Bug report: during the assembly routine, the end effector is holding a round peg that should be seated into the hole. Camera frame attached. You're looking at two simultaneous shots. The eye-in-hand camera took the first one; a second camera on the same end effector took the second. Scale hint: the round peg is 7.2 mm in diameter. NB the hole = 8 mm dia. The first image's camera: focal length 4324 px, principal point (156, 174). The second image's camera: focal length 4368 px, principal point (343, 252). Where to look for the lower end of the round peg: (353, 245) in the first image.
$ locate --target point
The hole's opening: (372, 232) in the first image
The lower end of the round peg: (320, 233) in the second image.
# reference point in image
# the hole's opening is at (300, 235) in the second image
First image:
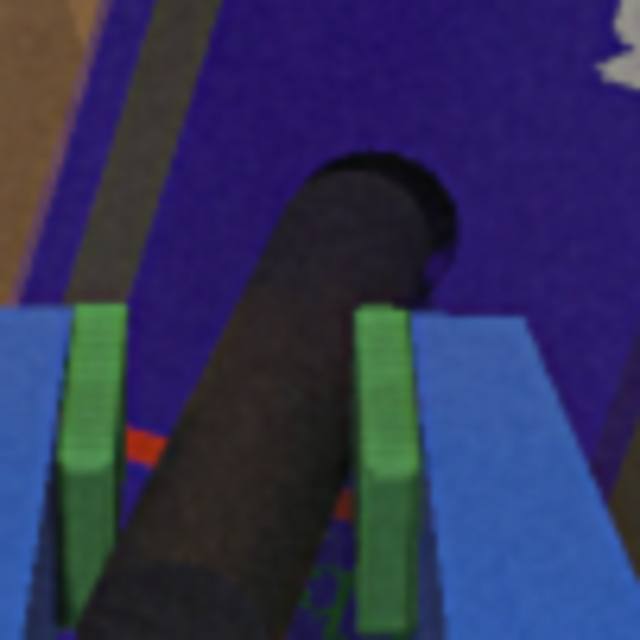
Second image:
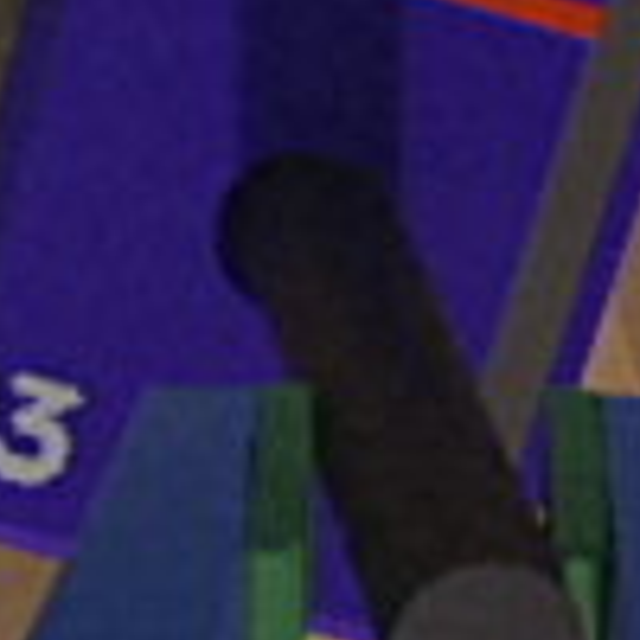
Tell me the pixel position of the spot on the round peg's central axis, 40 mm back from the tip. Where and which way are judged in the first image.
(201, 586)
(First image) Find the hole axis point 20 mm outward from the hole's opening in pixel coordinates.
(383, 392)
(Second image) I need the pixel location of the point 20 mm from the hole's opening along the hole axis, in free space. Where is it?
(283, 390)
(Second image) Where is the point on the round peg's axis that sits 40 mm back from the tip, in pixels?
(460, 589)
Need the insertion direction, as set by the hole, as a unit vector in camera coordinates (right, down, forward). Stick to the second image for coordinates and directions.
[0.03, -0.32, 0.95]
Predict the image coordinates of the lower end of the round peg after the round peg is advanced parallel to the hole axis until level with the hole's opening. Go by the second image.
(320, 228)
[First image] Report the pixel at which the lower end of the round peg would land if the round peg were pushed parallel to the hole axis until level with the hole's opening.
(352, 239)
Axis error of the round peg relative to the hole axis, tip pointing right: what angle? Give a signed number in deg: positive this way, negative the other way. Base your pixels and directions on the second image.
-9
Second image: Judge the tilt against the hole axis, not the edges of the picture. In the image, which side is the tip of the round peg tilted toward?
Left
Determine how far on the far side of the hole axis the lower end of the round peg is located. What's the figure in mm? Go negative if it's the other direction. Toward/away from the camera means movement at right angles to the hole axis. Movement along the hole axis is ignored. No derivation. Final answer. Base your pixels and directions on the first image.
+0.3
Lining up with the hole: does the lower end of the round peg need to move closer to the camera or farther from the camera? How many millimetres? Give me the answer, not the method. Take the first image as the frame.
Closer, 0.3 mm
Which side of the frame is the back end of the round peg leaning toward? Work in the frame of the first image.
Left
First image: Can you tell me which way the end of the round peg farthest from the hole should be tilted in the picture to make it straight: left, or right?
Right
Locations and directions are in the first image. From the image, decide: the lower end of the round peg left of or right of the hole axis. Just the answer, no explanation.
Left
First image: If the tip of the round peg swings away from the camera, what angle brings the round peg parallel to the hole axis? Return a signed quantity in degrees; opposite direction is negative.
-1
